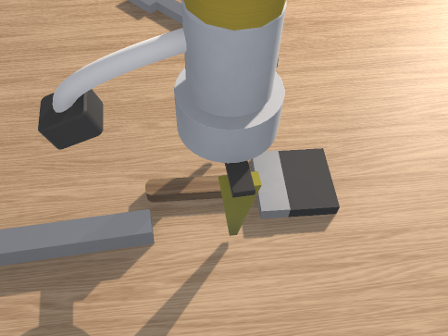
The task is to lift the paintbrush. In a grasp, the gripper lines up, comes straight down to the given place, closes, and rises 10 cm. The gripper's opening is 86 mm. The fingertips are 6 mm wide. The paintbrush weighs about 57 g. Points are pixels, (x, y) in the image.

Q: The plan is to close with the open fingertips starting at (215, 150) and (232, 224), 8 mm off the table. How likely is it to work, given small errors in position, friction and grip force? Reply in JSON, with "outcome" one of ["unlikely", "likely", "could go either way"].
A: {"outcome": "likely"}
